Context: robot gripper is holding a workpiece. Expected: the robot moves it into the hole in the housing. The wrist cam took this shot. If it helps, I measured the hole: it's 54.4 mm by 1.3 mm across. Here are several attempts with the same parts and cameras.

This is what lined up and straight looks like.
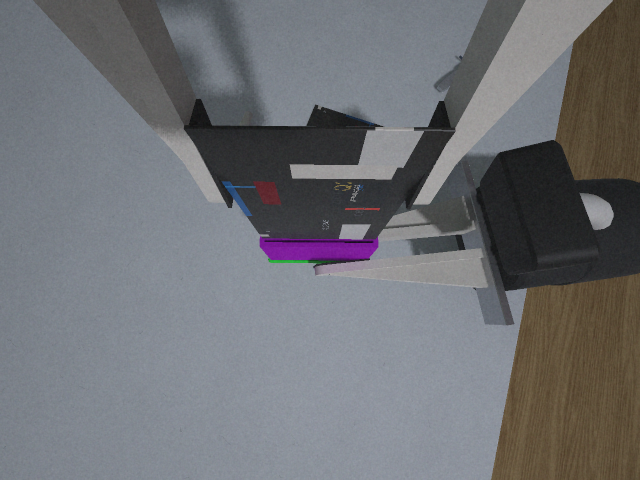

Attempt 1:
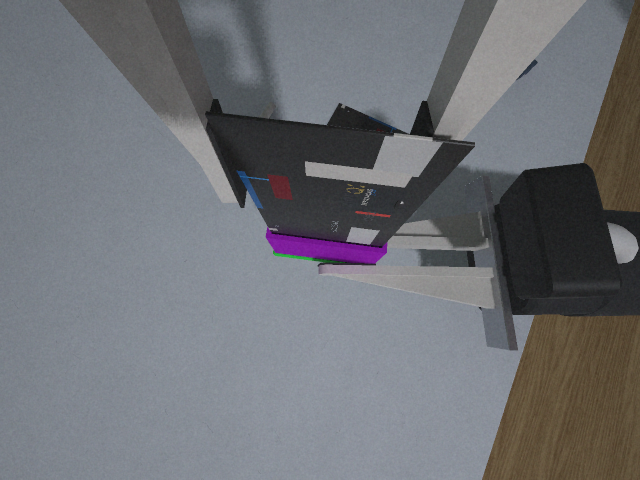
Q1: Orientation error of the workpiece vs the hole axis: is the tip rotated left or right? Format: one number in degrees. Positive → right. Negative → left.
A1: 0
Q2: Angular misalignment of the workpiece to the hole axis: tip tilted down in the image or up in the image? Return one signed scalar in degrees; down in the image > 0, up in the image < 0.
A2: 0
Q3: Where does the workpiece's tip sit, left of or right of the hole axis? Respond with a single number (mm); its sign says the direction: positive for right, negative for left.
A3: 0.0
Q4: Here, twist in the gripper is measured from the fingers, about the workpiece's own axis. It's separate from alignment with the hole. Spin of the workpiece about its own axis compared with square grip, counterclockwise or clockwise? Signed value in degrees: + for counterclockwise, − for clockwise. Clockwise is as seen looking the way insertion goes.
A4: -7
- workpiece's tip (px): (326, 238)
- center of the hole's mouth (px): (326, 239)
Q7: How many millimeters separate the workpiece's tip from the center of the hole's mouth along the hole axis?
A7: Unclear from nearly end-on: roughly 0 to 12 mm. A side view would settle it.
